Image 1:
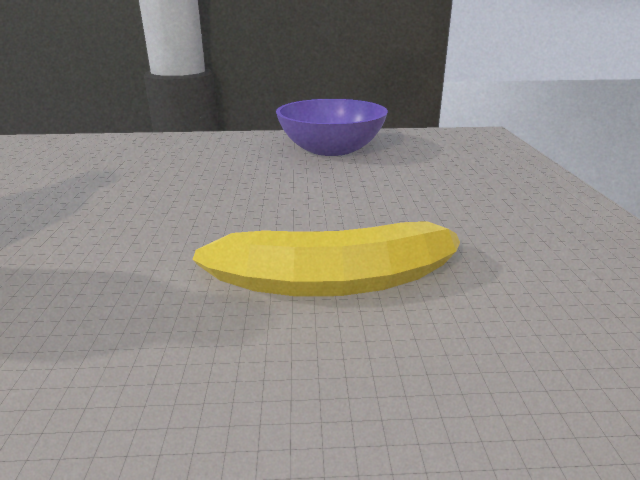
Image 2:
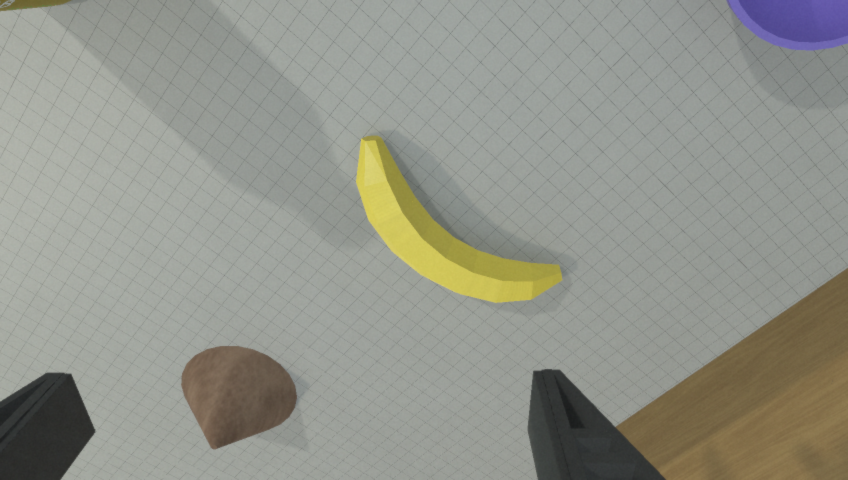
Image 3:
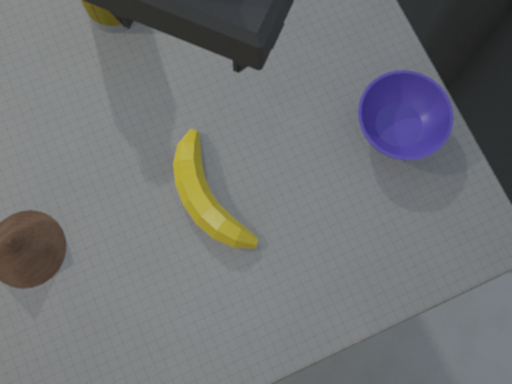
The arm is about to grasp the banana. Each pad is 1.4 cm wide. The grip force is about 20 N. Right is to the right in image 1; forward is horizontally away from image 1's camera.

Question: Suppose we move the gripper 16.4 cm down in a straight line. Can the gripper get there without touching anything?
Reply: Yes.
